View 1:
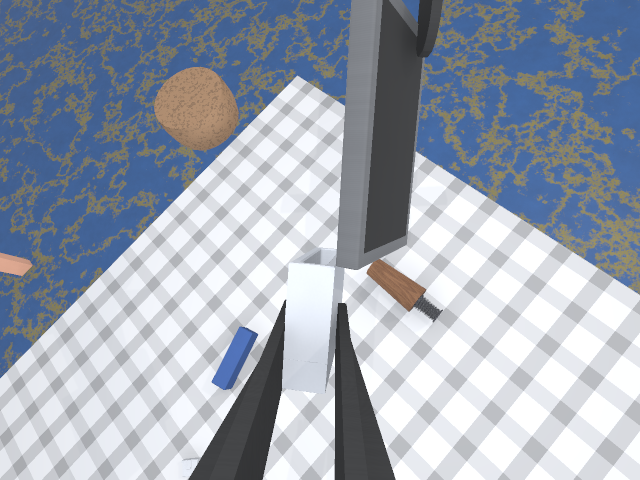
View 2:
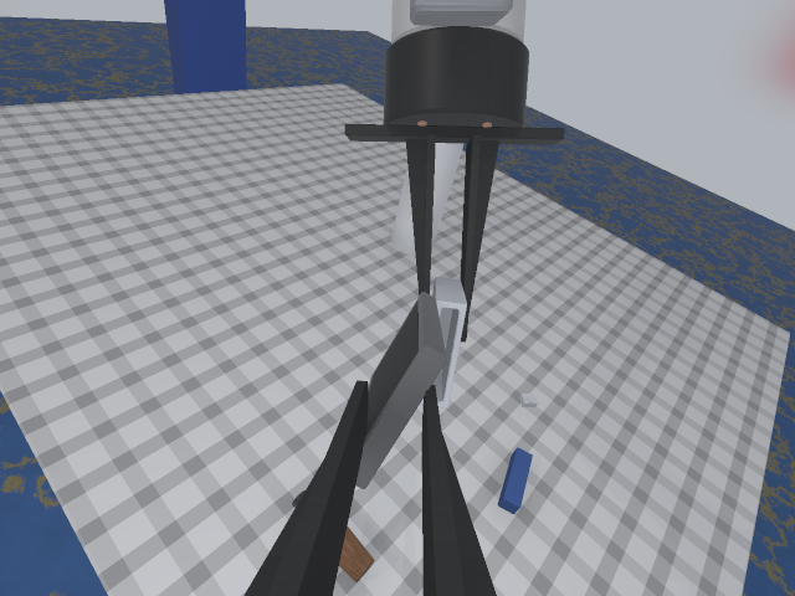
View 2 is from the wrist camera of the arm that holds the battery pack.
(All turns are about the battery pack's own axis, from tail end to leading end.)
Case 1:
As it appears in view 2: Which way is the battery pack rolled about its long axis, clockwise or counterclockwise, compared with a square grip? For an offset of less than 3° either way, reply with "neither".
Clockwise
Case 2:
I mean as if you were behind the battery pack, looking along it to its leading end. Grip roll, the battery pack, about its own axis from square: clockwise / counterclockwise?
Clockwise
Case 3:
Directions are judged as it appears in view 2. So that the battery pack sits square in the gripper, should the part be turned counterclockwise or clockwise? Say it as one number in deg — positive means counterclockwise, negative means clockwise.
27
